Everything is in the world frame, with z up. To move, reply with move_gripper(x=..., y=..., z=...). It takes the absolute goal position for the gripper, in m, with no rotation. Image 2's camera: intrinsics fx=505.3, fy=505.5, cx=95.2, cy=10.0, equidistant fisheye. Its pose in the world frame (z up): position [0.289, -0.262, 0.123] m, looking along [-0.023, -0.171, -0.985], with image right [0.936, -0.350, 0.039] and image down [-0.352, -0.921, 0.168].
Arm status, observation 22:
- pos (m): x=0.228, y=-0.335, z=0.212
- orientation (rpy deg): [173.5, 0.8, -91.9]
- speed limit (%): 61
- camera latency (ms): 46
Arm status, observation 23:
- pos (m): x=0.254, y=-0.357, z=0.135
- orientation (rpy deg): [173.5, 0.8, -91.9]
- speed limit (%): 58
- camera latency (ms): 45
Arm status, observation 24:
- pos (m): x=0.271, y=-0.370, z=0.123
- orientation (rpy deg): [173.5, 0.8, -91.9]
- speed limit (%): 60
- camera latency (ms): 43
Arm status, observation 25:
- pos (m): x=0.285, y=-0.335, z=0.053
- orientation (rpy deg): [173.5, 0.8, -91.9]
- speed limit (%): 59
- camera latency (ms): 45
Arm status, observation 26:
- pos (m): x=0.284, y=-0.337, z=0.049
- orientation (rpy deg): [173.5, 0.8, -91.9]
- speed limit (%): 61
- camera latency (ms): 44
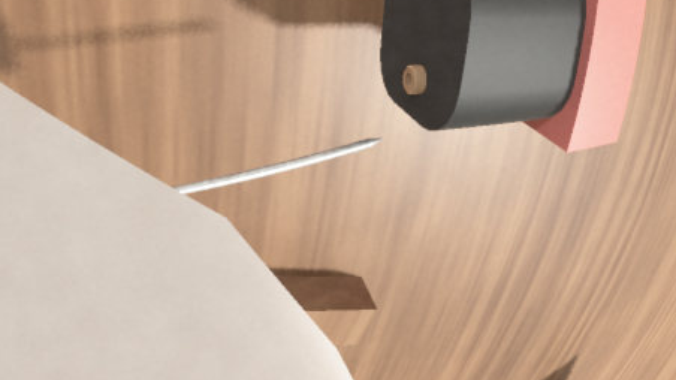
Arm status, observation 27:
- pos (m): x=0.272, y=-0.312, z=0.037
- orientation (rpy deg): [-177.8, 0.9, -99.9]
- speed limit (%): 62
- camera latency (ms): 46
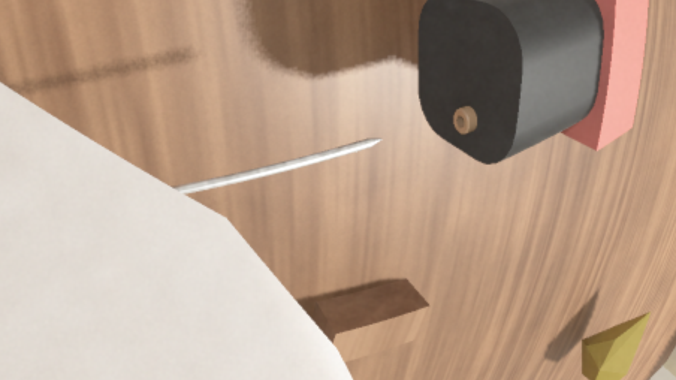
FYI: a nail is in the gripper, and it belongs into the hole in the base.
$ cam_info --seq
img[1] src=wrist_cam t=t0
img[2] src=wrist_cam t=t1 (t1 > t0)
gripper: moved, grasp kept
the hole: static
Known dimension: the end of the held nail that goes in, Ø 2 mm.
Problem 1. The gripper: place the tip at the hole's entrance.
move_gripper(x=0.293, y=-0.318, z=0.038)
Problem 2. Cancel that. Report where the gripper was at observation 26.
x=0.284, y=-0.337, z=0.049
